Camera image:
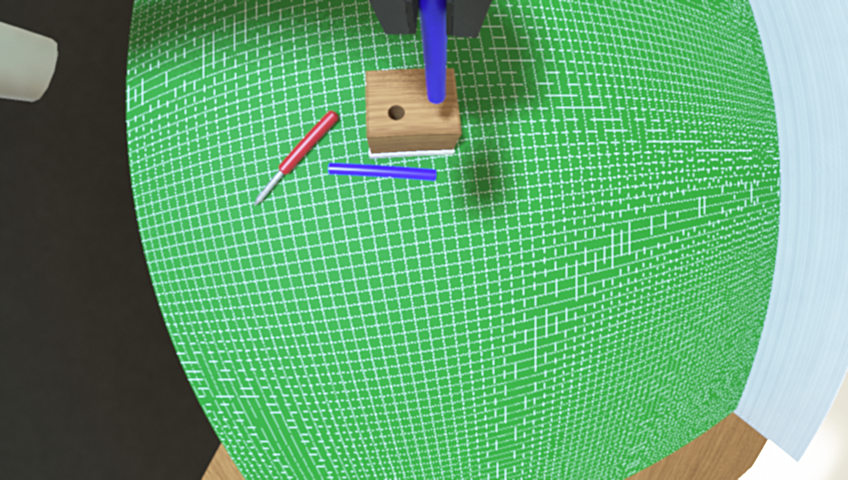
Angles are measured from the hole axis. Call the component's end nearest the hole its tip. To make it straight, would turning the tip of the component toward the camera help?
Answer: Yes

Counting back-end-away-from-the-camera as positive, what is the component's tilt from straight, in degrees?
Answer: -3 degrees

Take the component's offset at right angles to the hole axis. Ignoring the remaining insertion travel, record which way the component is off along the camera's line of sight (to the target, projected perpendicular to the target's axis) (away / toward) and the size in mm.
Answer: Toward, 9 mm

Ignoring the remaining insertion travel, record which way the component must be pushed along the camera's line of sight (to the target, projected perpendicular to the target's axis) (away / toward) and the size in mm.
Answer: Away, 9 mm

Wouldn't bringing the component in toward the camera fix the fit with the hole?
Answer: No

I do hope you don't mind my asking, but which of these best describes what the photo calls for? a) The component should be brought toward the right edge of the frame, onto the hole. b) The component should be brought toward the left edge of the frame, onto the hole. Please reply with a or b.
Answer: b

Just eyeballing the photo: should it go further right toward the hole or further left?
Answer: It should go further left.

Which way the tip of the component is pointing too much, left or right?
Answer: It points too much to the right.
